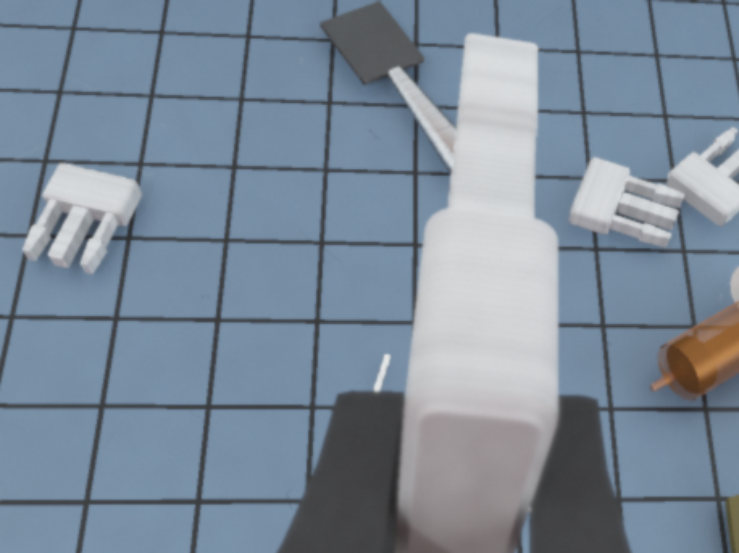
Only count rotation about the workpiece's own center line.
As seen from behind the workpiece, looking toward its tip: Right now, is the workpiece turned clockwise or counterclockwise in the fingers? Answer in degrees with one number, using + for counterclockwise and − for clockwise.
-9

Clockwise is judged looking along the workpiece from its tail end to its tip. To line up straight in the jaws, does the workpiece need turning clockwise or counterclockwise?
Counterclockwise

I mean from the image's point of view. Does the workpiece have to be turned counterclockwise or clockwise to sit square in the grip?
Counterclockwise
